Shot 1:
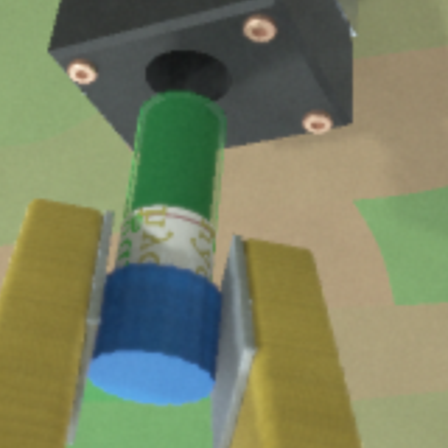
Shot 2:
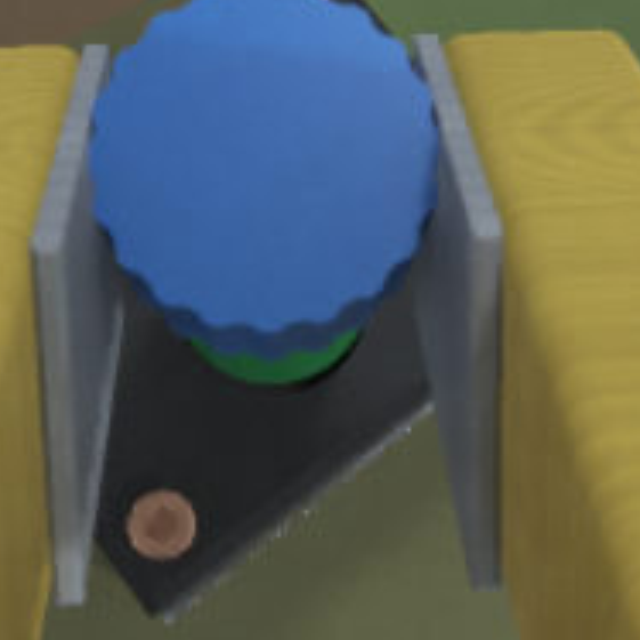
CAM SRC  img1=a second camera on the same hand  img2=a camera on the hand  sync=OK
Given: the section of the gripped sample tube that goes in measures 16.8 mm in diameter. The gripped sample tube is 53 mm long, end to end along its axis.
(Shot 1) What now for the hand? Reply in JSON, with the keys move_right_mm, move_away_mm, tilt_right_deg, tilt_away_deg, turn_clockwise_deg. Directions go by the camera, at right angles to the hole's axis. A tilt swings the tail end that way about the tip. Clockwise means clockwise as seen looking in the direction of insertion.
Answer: {"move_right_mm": 0.0, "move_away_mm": 0.2, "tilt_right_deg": 0, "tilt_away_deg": 0, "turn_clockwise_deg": 0}
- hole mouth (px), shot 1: x=188, y=78
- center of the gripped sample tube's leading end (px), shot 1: x=183, y=114
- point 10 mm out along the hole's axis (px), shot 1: x=183, y=118
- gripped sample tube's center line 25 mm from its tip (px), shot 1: x=169, y=227
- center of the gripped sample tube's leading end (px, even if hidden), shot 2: x=271, y=284
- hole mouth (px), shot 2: x=272, y=297
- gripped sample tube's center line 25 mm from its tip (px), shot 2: x=268, y=233
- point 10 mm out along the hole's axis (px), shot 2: x=271, y=280
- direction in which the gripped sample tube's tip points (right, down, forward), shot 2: [-0.01, 0.30, 0.95]
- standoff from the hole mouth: 9.2 mm
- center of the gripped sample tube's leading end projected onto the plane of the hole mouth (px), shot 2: x=272, y=300
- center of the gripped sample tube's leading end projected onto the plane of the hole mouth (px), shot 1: x=188, y=77
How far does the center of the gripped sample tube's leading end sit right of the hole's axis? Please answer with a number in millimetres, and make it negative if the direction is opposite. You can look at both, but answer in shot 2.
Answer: 0.0
